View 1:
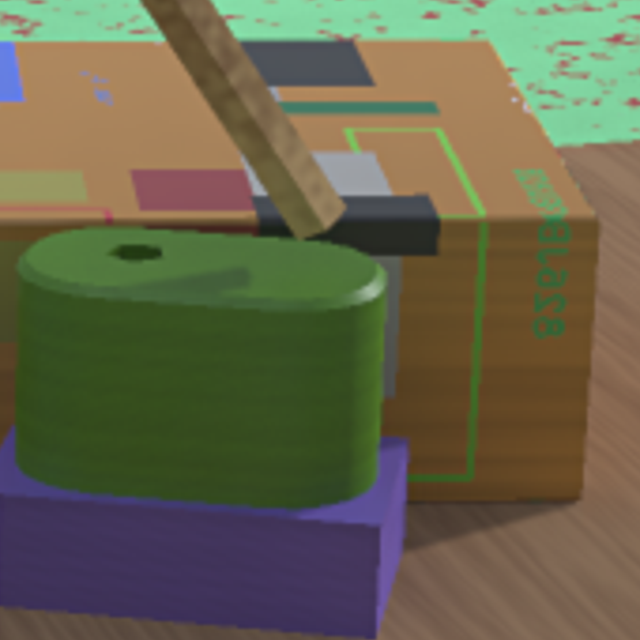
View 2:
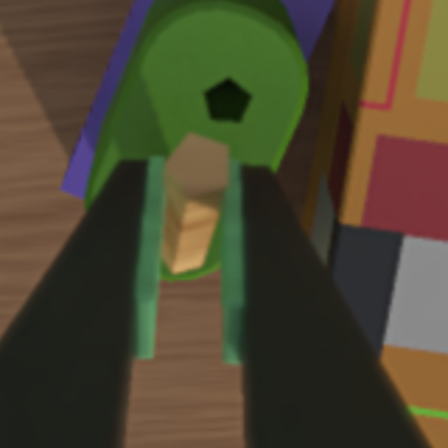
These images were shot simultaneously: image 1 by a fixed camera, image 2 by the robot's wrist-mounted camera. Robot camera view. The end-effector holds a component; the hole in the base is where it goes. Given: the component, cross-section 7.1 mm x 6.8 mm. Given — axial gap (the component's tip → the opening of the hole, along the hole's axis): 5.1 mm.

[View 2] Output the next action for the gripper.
Swing the component's tail end 3.2 degrees left and 33.5 degrees away from the camera, pivoting on its tip. Roll it 20.1 degrees clockwise, as seen from its tail end. Move the component 7 mm right and 22 mm towards the camera. Then slide it straight in.
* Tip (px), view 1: [320, 221]
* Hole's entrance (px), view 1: [136, 252]
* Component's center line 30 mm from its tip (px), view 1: [191, 25]
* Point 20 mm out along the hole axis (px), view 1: [139, 96]
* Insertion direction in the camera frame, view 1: [-0.01, 0.93, 0.37]
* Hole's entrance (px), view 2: [227, 101]
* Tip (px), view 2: [181, 250]
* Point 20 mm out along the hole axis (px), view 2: [230, 146]
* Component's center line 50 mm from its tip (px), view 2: [197, 174]
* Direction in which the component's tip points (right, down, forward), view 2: [0.02, 0.36, 0.93]
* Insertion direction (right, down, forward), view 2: [0.07, -0.22, 0.97]
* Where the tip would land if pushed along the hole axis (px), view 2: [181, 236]
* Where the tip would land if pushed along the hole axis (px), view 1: [318, 261]
